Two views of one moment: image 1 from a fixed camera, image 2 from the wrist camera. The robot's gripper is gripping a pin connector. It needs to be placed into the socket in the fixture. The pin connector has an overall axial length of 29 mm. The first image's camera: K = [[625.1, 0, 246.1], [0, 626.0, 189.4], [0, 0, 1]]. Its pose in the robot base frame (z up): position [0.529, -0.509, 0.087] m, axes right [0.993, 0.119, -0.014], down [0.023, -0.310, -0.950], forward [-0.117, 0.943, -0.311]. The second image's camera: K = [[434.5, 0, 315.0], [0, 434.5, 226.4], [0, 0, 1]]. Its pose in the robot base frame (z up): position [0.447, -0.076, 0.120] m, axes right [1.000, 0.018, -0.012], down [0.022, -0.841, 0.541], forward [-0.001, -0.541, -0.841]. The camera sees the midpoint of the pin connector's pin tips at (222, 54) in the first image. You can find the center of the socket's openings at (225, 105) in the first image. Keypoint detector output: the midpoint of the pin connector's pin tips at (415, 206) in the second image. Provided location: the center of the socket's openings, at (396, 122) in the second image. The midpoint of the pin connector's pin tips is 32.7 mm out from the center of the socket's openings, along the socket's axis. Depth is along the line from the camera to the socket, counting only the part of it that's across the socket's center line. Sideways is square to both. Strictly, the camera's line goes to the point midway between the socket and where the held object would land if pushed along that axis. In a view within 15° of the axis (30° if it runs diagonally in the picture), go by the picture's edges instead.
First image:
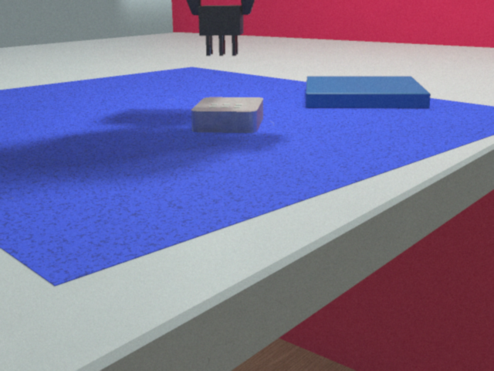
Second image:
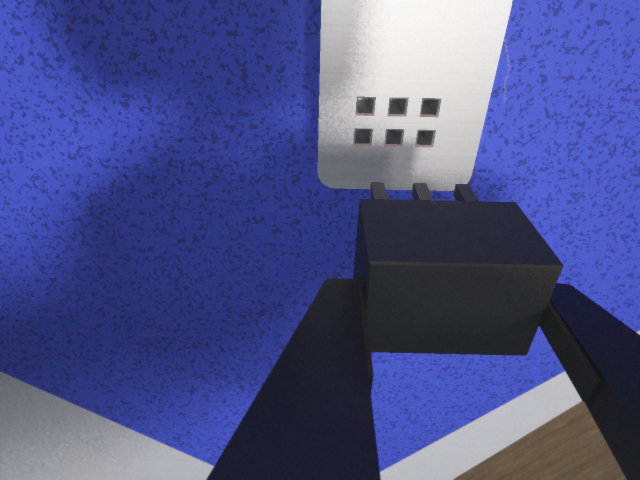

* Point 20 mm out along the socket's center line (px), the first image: (224, 74)
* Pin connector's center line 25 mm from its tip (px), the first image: (221, 13)
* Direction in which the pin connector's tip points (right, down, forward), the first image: [0.01, 0.95, 0.31]
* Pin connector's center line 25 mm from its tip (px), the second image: (446, 292)
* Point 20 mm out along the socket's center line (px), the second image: (409, 154)
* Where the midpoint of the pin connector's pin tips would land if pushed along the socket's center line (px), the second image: (392, 143)
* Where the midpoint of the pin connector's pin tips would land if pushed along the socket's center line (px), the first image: (223, 107)

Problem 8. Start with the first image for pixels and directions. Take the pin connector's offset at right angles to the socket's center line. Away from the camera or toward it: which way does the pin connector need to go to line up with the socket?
away

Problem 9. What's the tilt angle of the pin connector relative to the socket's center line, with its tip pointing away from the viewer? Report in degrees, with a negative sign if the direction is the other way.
0

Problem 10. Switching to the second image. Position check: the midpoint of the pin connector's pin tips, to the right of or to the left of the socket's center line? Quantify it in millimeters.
Left, 2.6 mm

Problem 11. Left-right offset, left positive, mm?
2.6 mm

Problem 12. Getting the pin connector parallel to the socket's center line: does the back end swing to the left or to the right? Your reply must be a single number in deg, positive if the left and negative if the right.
0

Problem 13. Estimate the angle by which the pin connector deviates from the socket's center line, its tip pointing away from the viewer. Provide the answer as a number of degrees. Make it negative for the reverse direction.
0

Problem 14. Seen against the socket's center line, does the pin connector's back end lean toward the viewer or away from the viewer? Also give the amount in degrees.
0°
